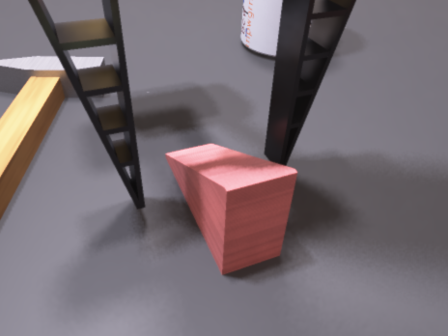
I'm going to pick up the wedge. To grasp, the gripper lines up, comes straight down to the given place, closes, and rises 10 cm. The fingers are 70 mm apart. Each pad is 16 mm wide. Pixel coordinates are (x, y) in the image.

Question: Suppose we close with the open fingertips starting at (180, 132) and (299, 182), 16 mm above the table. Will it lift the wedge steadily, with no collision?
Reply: No
